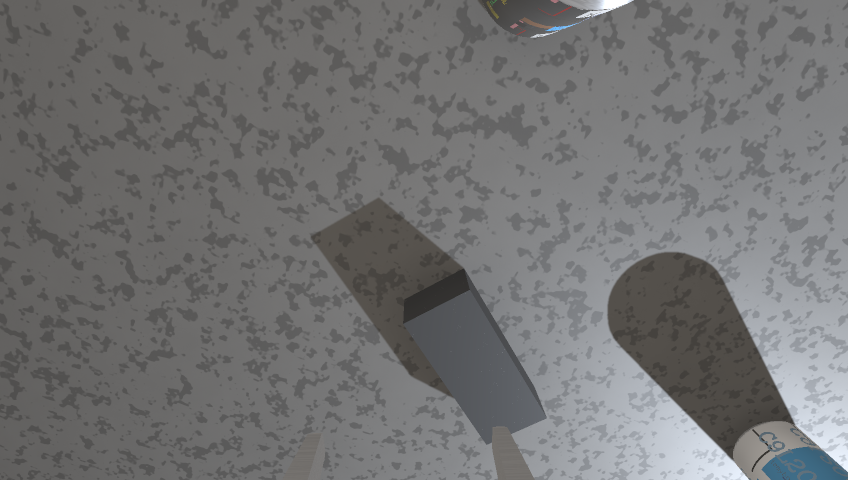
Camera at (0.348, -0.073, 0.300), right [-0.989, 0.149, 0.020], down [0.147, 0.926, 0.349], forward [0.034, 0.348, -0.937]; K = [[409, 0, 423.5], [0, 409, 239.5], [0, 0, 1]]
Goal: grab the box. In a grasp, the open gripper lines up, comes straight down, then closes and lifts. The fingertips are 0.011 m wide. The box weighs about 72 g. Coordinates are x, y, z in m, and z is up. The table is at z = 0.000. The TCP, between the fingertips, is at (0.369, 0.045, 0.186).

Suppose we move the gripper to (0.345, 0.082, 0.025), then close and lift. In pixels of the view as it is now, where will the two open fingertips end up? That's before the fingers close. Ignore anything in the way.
(410, 303) and (490, 301)

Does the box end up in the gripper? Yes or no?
No
